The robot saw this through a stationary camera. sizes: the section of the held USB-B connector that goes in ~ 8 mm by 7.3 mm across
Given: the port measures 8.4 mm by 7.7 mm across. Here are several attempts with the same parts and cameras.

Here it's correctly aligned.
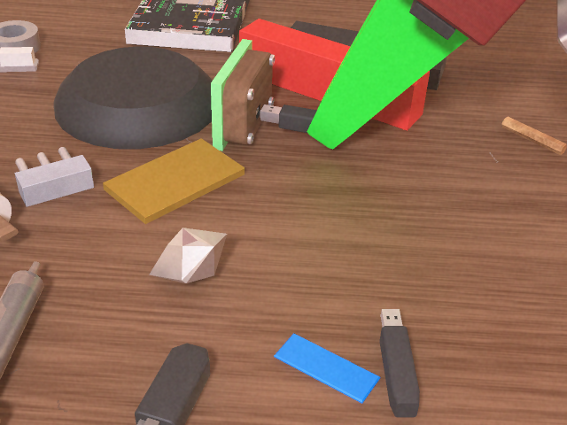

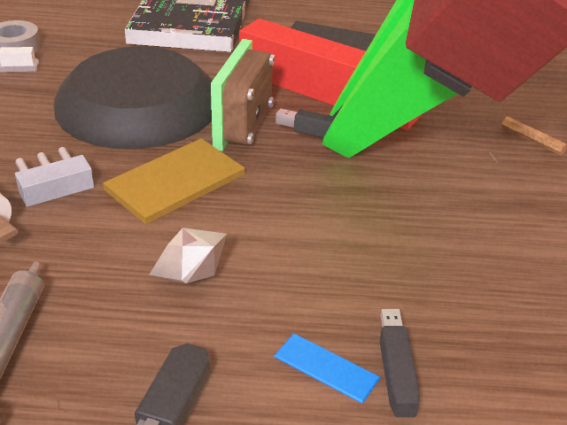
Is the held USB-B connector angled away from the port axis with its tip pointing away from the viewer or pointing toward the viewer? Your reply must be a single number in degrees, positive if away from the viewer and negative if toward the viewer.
+3

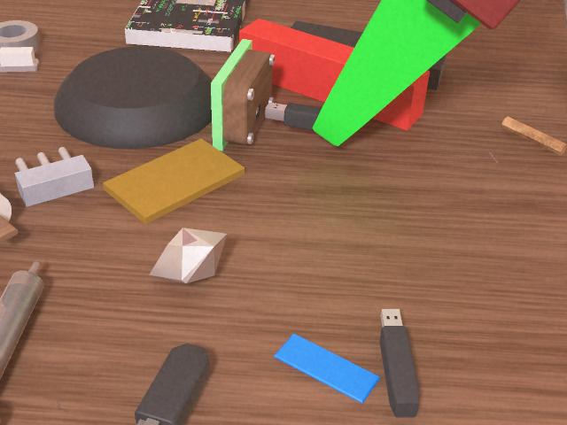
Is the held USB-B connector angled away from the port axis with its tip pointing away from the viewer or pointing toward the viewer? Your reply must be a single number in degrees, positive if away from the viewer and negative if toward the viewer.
0

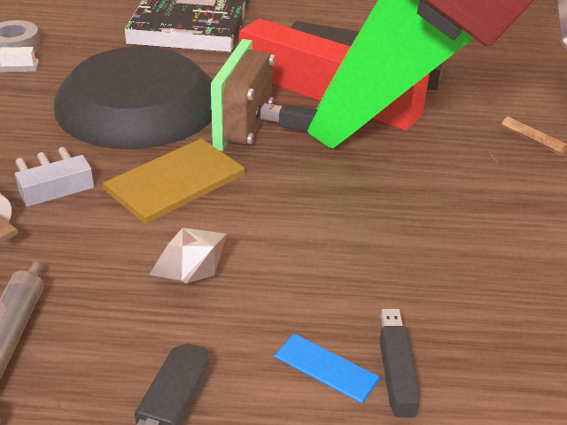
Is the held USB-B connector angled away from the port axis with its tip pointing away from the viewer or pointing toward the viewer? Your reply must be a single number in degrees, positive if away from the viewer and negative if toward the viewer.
0

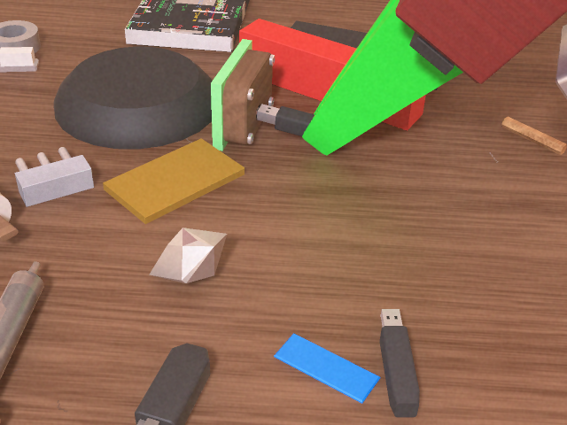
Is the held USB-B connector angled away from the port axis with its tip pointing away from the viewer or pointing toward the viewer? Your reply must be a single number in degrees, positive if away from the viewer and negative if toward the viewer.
-1

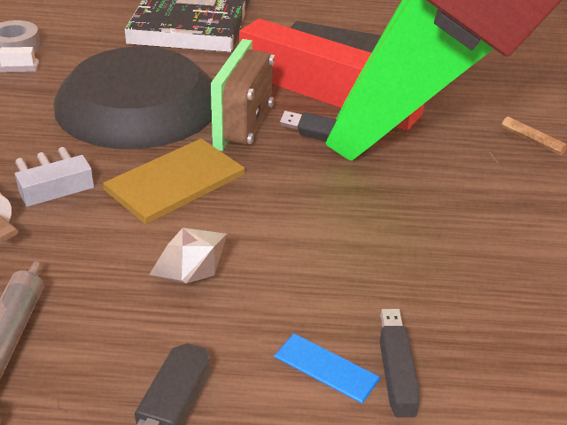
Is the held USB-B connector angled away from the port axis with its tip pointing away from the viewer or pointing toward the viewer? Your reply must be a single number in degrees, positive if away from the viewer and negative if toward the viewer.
+7

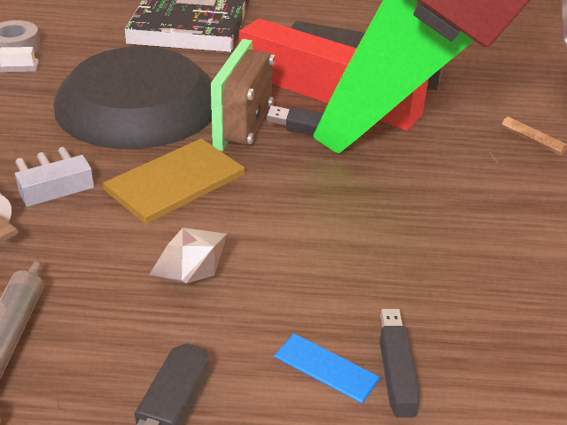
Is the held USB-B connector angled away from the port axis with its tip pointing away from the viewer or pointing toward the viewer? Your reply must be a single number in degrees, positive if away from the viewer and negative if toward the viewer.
-2

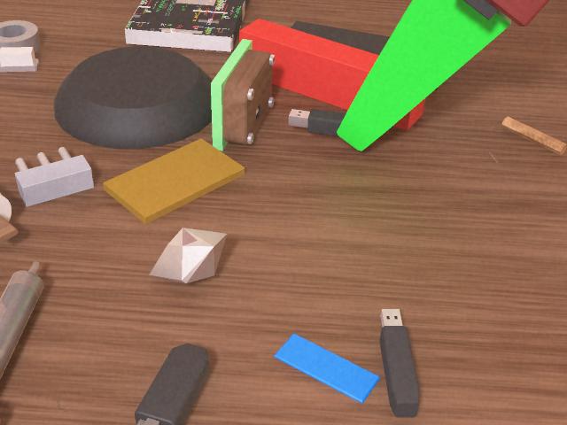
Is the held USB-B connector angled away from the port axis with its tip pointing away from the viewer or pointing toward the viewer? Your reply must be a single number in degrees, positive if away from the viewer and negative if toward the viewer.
-2
